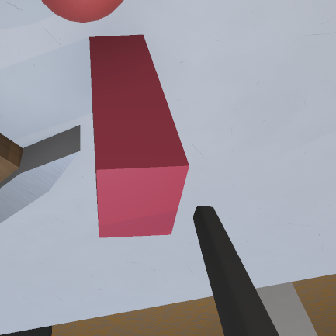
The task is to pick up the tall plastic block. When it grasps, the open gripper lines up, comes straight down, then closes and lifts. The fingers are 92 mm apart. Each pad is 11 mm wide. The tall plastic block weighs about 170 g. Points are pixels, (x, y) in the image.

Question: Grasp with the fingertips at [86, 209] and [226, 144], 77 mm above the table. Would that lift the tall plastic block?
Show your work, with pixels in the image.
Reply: Way in: clear.
The fingers overlap it by 39 mm from their tips.
They meet a corner or a slope.
That's too steep for friction to hold.
Answer: No.
